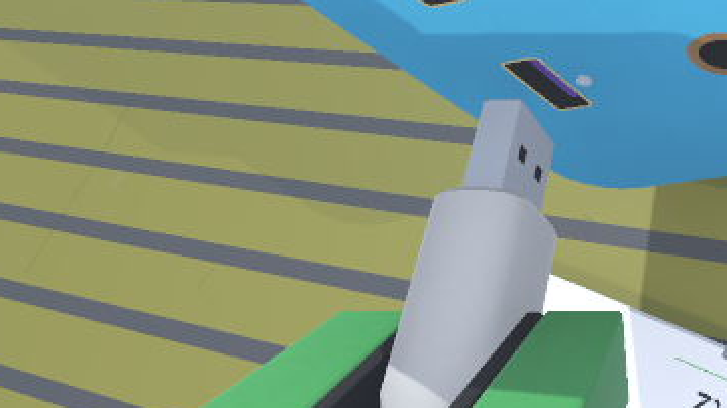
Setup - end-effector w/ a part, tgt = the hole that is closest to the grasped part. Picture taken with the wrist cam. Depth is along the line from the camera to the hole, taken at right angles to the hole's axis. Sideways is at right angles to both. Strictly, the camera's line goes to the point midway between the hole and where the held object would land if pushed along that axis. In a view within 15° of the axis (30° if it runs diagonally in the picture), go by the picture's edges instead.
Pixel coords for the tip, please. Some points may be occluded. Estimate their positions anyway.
[521, 122]
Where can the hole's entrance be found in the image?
[548, 85]
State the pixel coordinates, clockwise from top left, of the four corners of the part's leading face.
[483, 98], [522, 98], [555, 144], [520, 144]
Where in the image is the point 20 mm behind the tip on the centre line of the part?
[484, 282]
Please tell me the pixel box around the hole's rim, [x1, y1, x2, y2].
[502, 58, 590, 109]
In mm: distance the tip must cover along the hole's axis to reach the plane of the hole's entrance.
7 mm
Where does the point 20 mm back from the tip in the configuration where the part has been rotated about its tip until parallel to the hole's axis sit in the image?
[484, 282]
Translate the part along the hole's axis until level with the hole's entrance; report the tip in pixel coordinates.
[532, 73]
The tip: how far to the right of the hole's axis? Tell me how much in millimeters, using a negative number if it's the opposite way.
-2
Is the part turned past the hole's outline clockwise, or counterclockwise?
clockwise
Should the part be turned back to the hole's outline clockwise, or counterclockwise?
counterclockwise
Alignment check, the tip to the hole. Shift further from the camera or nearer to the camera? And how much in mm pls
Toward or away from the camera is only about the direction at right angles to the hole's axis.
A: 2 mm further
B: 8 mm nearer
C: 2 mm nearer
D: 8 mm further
A
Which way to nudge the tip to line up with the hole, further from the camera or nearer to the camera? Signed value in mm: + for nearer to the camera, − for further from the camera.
-2
